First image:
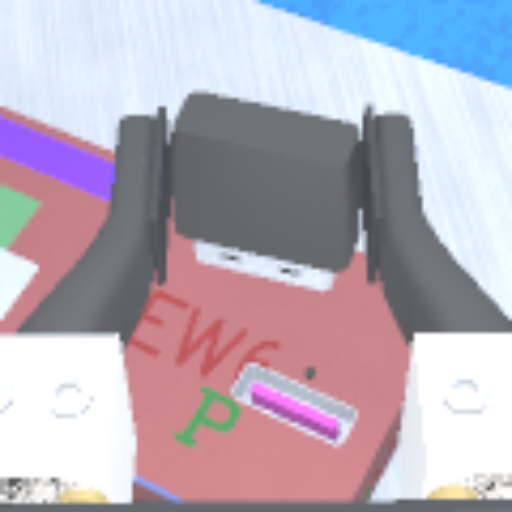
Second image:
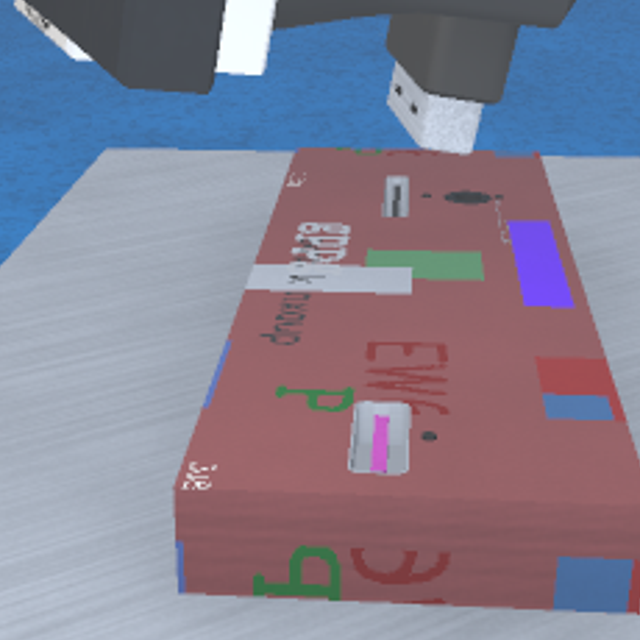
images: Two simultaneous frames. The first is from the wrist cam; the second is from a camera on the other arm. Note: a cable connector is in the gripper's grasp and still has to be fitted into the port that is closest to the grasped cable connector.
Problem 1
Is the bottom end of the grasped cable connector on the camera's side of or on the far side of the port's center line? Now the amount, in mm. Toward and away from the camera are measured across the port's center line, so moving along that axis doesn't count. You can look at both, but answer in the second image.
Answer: 3 mm to the far side

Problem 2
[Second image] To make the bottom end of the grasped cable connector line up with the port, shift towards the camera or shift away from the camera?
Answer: towards

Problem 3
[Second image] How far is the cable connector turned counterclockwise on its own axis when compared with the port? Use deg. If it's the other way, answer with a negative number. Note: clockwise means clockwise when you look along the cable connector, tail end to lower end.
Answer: 12

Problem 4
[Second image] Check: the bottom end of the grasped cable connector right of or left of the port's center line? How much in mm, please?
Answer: 4 mm right

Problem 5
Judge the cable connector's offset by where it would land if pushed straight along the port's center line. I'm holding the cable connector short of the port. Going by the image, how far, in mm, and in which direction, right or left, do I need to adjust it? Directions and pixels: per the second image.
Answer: 4 mm, left

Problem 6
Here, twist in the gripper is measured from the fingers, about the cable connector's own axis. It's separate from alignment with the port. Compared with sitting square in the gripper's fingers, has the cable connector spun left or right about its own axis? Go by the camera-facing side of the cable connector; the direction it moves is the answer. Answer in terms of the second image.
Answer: left

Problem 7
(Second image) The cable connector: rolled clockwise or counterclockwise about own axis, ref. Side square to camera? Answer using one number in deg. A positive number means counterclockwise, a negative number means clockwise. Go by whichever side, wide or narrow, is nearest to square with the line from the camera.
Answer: 15

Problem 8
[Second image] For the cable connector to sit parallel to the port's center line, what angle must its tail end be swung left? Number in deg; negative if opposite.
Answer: 10

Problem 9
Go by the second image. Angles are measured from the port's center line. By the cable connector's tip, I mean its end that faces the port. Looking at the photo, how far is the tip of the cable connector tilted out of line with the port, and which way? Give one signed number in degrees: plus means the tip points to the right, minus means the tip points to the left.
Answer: -10°
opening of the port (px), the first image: (293, 403)
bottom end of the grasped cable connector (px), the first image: (266, 261)
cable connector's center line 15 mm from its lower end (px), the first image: (266, 191)
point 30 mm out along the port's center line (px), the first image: (278, 320)
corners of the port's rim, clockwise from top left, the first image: (249, 362), (357, 412), (339, 445), (230, 394)
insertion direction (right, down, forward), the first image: [0.09, 0.55, 0.83]
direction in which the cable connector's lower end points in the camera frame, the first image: [0.00, 0.67, 0.74]
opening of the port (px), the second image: (380, 435)
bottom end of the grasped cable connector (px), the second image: (426, 128)
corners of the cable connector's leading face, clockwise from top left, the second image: (385, 103), (434, 110), (472, 156), (418, 148)
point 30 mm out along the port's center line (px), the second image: (387, 205)
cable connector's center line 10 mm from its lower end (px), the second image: (446, 41)
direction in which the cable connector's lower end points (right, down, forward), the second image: [-0.18, 0.87, 0.46]
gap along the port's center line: 38 mm
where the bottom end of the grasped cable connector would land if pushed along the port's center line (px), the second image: (413, 425)
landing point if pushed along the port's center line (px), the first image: (287, 375)
